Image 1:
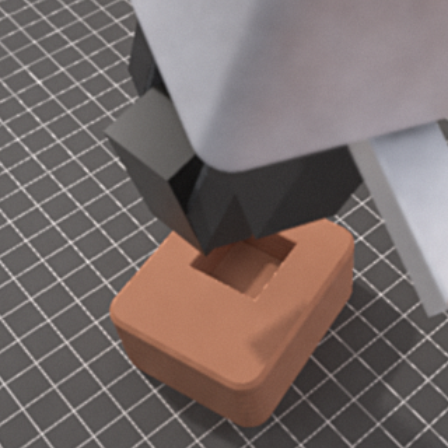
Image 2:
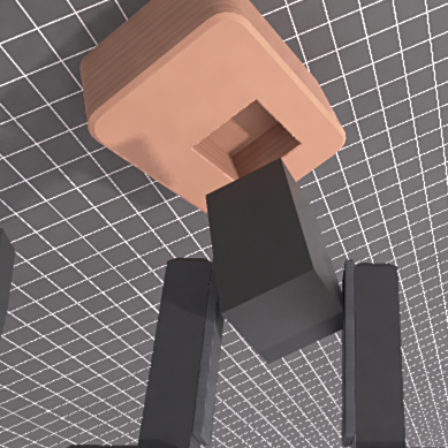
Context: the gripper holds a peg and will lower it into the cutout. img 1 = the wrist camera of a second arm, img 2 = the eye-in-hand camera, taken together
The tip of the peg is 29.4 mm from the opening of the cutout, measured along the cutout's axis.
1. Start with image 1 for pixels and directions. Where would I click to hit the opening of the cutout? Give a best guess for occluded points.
(244, 254)
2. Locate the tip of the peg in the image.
(205, 208)
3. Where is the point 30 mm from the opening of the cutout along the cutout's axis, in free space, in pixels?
(233, 184)
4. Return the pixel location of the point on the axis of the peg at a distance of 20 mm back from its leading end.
(185, 163)
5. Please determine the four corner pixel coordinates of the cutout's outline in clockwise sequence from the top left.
(233, 212), (297, 243), (255, 299), (189, 265)
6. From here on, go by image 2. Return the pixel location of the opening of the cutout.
(248, 146)
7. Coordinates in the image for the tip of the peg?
(262, 204)
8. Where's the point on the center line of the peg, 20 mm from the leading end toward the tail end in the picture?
(277, 265)
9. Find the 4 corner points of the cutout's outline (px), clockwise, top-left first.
(192, 148), (256, 100), (301, 144), (242, 187)
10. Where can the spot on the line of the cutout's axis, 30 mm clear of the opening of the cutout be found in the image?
(279, 227)
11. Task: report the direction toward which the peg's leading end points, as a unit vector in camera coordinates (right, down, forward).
[-0.25, -0.65, 0.72]
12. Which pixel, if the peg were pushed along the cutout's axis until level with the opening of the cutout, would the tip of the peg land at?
(232, 123)
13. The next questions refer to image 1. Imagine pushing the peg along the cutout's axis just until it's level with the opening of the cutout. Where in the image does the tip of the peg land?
(219, 275)
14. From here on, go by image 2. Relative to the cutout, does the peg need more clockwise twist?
No.
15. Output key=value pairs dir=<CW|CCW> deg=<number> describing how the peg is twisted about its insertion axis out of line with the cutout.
dir=CW deg=11
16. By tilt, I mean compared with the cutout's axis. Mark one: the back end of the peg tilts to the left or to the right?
left
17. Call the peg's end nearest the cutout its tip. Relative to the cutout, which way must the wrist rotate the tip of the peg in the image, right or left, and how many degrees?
Left, 4 degrees
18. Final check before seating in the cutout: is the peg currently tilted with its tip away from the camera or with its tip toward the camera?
It is tilted with its tip 9° away from the camera.
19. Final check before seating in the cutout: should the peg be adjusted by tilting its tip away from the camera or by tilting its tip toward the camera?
It should be adjusted by tilting its tip 9° toward the camera.
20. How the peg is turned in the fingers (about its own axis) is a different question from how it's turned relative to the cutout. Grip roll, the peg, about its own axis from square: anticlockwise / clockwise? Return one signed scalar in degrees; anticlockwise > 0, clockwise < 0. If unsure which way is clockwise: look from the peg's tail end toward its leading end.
26
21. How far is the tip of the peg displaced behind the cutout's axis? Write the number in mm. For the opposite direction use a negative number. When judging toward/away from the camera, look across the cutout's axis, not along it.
-9.1
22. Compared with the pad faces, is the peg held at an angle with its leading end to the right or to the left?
left
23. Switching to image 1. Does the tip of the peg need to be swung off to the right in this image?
No.
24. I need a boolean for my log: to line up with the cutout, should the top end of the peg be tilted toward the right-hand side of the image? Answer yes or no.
yes
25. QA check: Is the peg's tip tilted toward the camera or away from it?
The tip is tilted 8° away from the camera.
